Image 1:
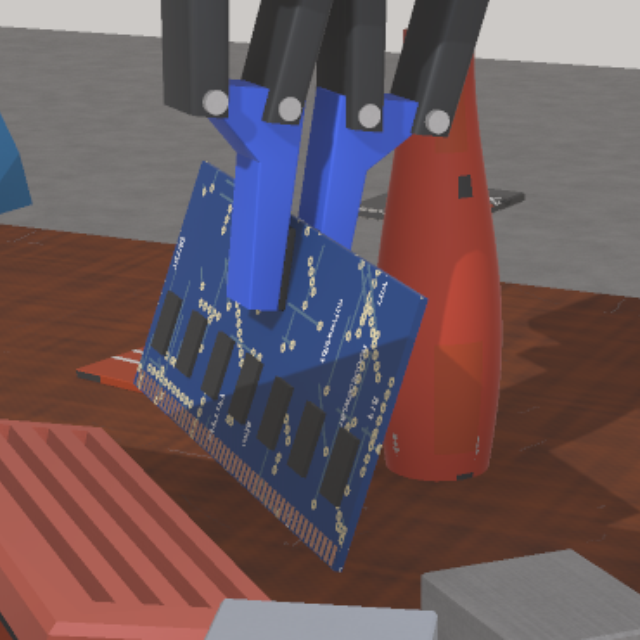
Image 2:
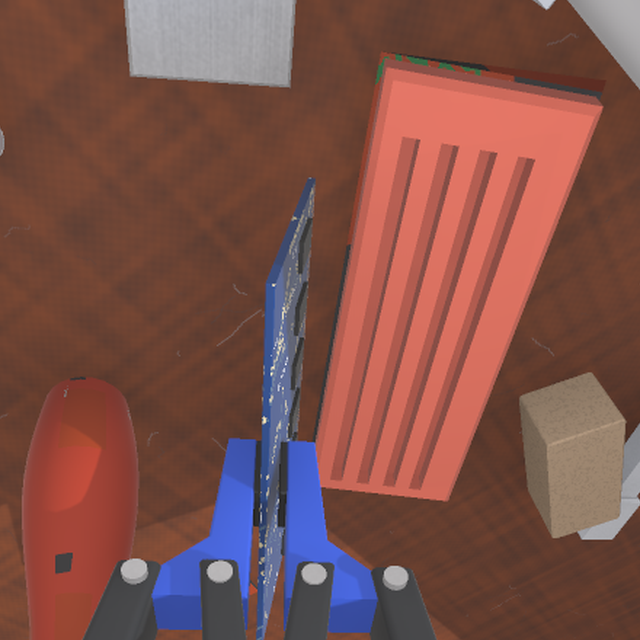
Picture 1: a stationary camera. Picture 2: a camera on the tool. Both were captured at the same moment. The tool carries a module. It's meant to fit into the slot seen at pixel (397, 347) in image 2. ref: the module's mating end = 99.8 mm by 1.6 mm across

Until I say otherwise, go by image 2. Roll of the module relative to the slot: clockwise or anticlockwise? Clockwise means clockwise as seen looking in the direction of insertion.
Anticlockwise
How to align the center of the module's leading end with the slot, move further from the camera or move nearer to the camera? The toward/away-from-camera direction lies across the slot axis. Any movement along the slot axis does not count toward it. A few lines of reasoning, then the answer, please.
Image 2: leading end at (298, 375), slot at (397, 347)
Image 1: leading end at (226, 468), slot at (111, 506)
Let g be the gap along the axis, d the offset away from image 2's camera, and s the offset to the right in image 2
s ≈ -26.0 mm
In image 2 it looks 4.1 mm out along the axis: 0.56 g + 0.82 d + 0.1 s = 4.1
In image 1 it looks 10.8 mm out along the axis: 0.96 g + 0.24 d - 0.14 s = 10.8
Solving: g = 6.5 mm, d = 3.7 mm
Answer: Nearer
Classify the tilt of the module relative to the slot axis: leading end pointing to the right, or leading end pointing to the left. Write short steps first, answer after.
Leading end at (298, 375)
50 mm back along its center line: (263, 507)
If it were straight, that would be at (289, 517)
The difference has a component of 25.1 px to the left
At about 4.75 px/mm, that's 25.1 / 4.75 = 5.3 mm
Its back end leans asin(5.3 / 50) = 6° that way, so its leading end points to the right
Answer: Right
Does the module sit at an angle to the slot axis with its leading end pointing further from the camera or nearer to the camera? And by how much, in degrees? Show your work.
Leading end at (298, 375)
50 mm back along its center line: (263, 507)
If it were straight, that would be at (289, 517)
The difference has a component of 10.1 px nearer to the camera
At about 3.25 px/mm, that's 10.1 / 3.25 = 3.1 mm
Its back end leans asin(3.1 / 50) = 4° that way, so its leading end points further from the camera
Answer: 4° further
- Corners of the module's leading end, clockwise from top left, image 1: (137, 388), (143, 389), (335, 566), (327, 565)
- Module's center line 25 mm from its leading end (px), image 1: (264, 346)
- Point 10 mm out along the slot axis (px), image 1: (120, 454)
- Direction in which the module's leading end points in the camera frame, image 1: [-0.29, 0.95, 0.06]
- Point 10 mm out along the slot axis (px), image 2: (400, 370)
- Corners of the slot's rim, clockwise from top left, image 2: (440, 146), (458, 149), (368, 482), (356, 481)
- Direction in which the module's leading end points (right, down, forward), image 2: [0.11, -0.68, 0.73]
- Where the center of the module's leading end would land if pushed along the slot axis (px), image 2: (299, 361)
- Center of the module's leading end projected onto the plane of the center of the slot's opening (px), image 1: (220, 501)
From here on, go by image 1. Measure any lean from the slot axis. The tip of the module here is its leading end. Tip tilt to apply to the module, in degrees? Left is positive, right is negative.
-7°
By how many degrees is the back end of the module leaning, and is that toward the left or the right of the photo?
7°, toward the right.
